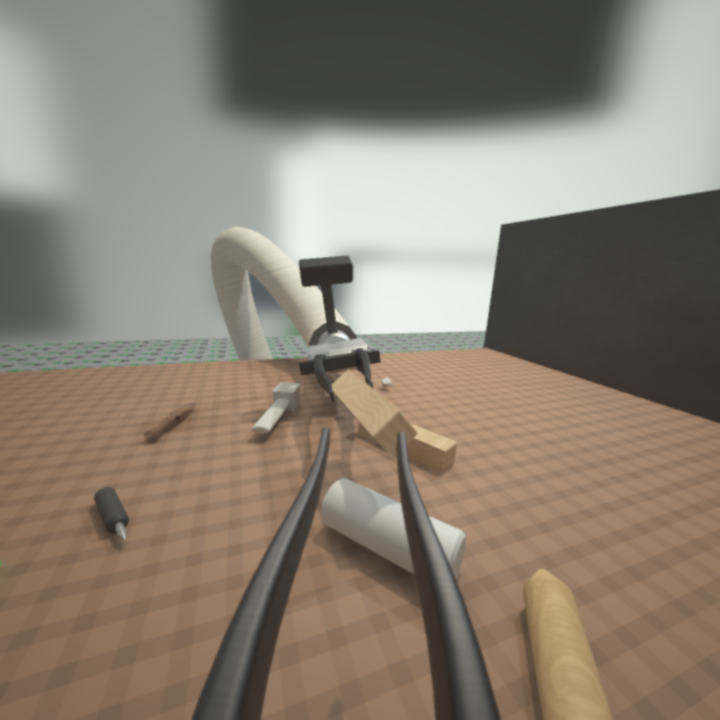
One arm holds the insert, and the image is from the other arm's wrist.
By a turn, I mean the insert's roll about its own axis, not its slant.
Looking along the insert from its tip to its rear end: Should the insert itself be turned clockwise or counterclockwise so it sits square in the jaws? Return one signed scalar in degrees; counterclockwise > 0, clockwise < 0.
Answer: -32

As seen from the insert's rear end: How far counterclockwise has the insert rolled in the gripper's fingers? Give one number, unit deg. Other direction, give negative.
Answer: -32

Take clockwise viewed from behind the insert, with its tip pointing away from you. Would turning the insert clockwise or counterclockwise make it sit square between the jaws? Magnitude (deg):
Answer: 32° counterclockwise

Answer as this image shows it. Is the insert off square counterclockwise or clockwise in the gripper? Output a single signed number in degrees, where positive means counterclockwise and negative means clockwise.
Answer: 32
